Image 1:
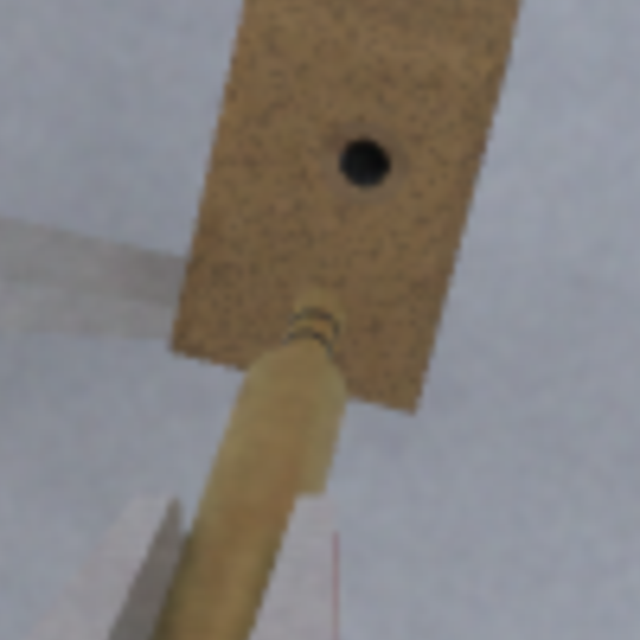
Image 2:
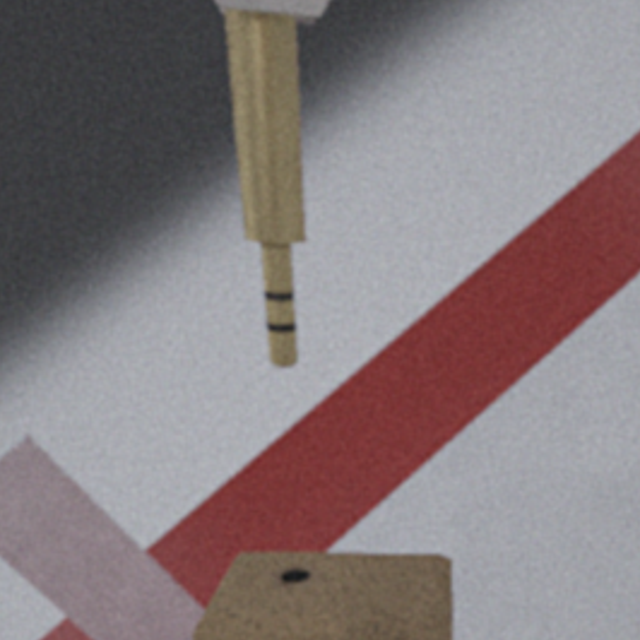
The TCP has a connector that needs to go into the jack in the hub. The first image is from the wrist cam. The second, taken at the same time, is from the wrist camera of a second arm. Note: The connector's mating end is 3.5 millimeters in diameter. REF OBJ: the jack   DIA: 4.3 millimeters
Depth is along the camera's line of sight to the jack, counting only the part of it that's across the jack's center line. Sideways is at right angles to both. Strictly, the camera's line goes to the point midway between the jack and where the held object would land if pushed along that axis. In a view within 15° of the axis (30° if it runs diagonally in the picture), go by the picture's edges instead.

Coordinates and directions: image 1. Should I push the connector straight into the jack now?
No. Tilt the connector's back end 3° closer to the camera, pivoting on its tip. Move the connector 1 mm left and 2 mm closer to the camera. Then slide it straight in.

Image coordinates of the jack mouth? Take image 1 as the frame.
[364, 163]

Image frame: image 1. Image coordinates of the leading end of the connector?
[320, 308]

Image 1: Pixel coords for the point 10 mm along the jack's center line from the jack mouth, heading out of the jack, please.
[350, 199]

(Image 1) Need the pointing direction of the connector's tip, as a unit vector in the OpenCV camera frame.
[-0.01, -0.43, 0.90]

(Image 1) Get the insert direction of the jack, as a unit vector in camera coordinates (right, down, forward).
[0.00, -0.38, 0.93]

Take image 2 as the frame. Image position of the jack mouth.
[295, 576]

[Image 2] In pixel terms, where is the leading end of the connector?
[284, 365]

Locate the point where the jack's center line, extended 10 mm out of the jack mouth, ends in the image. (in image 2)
[286, 510]

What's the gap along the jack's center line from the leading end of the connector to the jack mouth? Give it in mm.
29 mm

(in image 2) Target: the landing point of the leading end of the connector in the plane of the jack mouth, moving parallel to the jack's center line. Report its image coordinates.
[310, 574]

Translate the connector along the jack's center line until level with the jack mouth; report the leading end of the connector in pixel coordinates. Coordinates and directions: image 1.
[365, 186]

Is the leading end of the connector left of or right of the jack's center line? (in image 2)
Right
